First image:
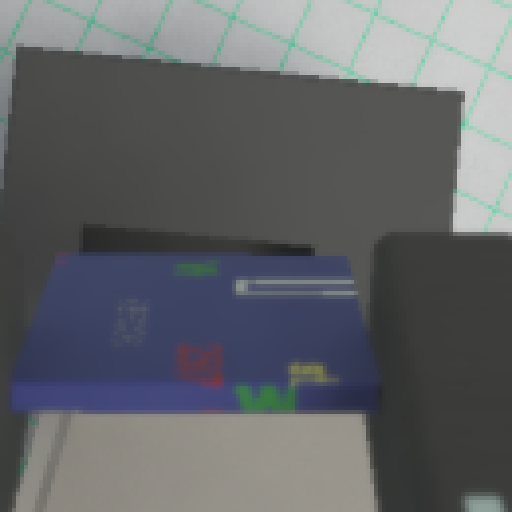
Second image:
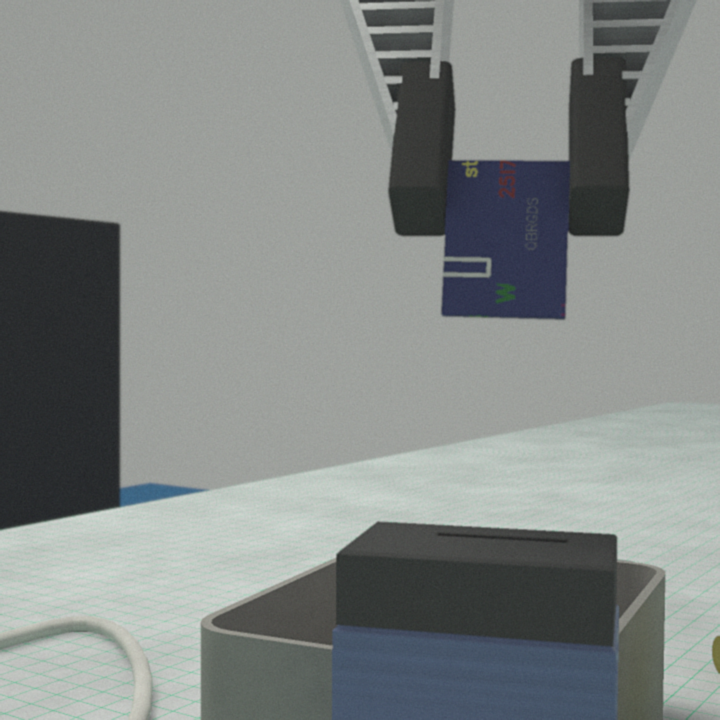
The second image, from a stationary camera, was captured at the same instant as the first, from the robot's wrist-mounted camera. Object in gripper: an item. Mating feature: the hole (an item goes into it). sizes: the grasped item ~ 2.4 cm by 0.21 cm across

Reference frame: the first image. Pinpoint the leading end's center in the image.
(202, 266)
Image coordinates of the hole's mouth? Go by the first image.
(196, 252)
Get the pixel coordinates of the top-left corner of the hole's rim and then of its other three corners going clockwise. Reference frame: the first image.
(82, 225), (314, 247), (310, 279), (78, 257)
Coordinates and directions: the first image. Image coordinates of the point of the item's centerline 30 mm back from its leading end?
(196, 388)
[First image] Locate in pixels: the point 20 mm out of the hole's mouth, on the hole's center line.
(197, 257)
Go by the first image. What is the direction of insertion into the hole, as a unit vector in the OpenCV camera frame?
[-0.04, 0.06, 1.00]
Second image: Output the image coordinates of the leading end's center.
(502, 317)
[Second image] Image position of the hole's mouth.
(501, 537)
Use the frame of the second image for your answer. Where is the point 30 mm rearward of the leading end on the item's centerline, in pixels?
(508, 171)
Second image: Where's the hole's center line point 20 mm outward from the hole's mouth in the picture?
(502, 435)
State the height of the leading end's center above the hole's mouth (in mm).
43.0 mm
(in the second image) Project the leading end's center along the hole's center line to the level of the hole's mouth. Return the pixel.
(500, 537)
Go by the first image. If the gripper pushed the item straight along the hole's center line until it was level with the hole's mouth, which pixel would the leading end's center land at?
(198, 253)
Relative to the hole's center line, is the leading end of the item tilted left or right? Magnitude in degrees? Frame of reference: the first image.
right, 1°
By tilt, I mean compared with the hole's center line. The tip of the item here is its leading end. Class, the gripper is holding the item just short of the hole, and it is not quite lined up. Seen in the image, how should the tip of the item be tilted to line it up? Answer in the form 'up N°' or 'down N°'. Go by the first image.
down 14°
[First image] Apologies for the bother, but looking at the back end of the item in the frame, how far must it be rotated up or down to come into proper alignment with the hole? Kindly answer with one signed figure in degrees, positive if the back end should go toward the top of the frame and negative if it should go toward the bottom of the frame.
+14°
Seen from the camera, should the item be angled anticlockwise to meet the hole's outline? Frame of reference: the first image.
No
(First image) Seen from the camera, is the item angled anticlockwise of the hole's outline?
Yes
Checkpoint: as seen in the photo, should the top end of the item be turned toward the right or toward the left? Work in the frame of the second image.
left
